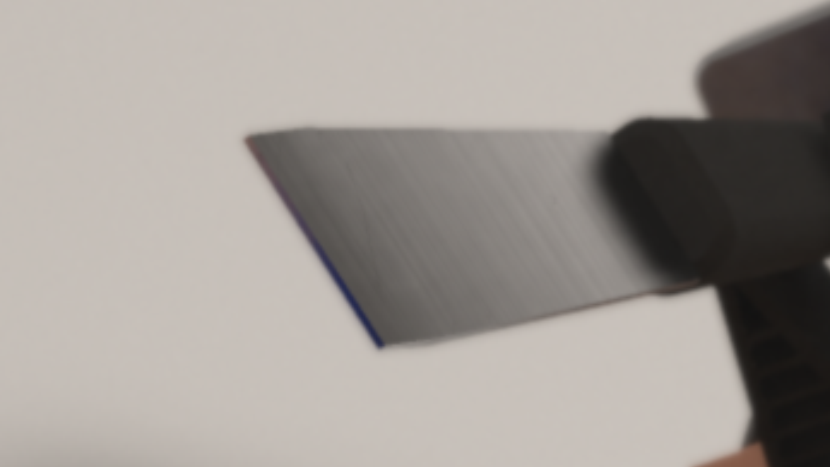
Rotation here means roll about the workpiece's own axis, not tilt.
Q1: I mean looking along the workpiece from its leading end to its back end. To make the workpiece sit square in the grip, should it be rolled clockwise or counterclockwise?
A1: clockwise
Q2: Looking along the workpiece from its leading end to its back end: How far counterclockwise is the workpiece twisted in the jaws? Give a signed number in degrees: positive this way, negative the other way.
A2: 13
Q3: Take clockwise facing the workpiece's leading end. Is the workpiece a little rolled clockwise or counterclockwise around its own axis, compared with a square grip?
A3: counterclockwise
